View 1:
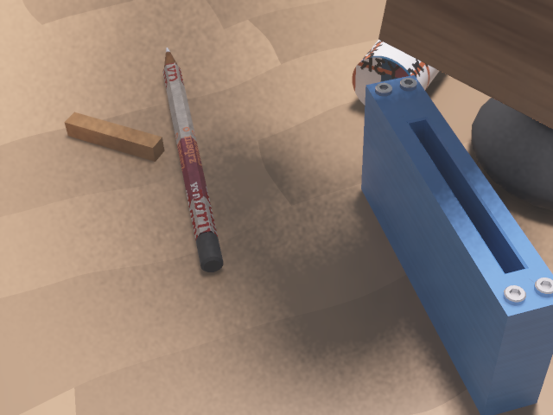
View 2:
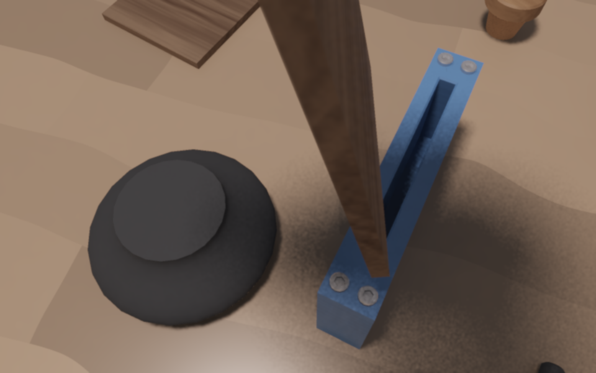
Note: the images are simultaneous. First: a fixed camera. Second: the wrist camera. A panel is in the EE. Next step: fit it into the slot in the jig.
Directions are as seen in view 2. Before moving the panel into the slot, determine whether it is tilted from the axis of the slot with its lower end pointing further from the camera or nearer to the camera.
Further

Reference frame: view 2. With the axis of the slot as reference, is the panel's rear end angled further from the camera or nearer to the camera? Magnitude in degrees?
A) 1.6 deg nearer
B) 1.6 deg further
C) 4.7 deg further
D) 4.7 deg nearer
D

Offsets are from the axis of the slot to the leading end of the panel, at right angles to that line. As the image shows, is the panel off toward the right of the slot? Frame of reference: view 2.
No

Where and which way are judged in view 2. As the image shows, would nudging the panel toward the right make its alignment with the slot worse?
No

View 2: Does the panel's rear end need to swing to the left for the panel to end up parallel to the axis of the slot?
No

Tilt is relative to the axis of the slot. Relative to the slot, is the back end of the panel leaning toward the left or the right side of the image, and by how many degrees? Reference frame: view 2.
Toward the left side, 12.2 degrees

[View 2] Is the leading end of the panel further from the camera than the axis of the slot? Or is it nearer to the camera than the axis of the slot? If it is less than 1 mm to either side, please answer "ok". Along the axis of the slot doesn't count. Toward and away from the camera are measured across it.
Nearer

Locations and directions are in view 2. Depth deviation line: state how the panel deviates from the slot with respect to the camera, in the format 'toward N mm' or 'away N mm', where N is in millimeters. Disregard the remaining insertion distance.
toward 22.0 mm

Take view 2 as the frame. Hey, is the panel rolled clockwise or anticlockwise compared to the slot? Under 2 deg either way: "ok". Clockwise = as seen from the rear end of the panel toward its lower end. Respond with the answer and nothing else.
Anticlockwise

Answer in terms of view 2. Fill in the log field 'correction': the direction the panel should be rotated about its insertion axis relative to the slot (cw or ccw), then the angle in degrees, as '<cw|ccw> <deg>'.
cw 26.7
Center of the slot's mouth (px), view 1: [461, 187]
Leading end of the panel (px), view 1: [465, 80]
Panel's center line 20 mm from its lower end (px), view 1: [482, 20]
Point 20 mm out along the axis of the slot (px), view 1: [469, 137]
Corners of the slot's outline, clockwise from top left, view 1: [408, 121], [425, 118], [525, 267], [505, 272]
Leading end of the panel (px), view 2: [371, 160]
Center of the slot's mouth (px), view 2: [415, 151]
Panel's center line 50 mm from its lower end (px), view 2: [341, 32]
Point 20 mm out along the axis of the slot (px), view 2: [427, 116]
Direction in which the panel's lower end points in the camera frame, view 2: [0.24, 0.45, 0.86]
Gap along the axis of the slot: 22.1 mm
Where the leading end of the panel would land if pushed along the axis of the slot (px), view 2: [363, 195]
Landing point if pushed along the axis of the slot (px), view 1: [457, 135]

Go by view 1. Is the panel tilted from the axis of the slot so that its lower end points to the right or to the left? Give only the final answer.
Left
